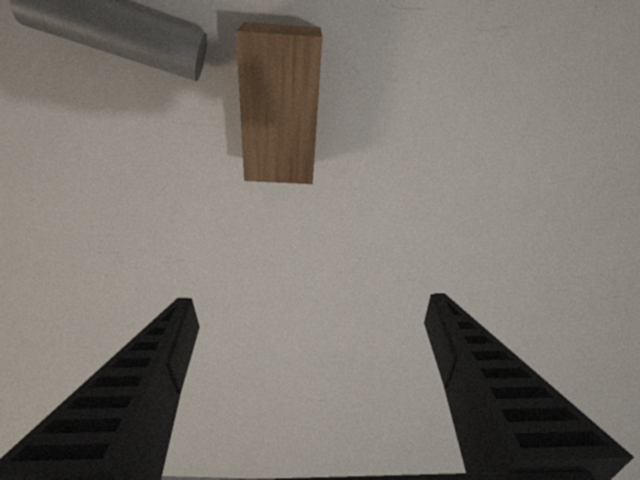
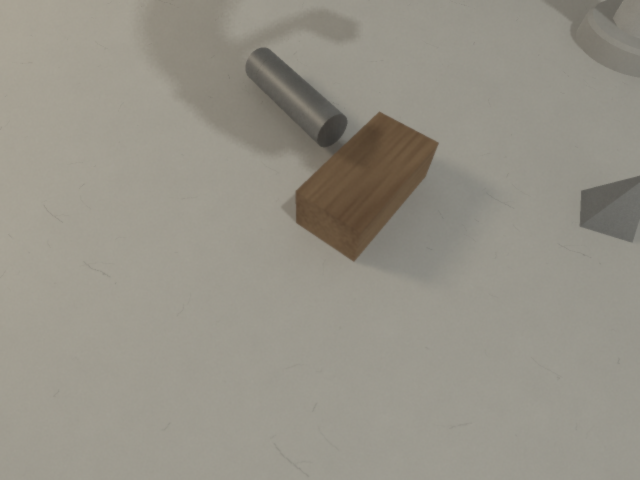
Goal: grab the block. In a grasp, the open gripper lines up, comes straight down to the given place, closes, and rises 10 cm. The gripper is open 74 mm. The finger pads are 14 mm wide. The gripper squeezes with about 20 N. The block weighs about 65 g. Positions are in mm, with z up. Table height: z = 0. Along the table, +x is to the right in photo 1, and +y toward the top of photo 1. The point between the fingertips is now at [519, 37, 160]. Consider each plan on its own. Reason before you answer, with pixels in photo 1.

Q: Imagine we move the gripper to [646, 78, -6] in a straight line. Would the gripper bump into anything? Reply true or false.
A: Path of the gripper's tip: [312, 310] to [518, 56]
Height above the table: 160 mm to -6 mm
After 207 mm, a finger hits the table at [456, 48].
Answer: true

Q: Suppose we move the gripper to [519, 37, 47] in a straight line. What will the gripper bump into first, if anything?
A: Path of the gripper's tip: [312, 310] to [310, 159]
Height above the table: 160 mm to 47 mm
Nothing is in the way.
Answer: Nothing

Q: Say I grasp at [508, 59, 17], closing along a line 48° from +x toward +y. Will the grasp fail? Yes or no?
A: Open fingertips: [252, 146] and [334, 50]
Their height above the table: 17 mm
Way in: a finger hits the block at [257, 163].
Answer: Yes

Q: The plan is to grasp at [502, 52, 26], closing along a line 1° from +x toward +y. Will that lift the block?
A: Open fingertips: [216, 121] and [345, 117]
Their height above the table: 26 mm
Way in: clear.
The fingers overlap it by 5 mm from their tips.
Width at the pads: 43 mm
Once gripped, the pads press on it about 5° from head-on.
Weight: about 65 g
Center of mass: [280, 108], 3 mm horizontally from the middle of where it's gripped
The pads can hold that.
Answer: Yes.
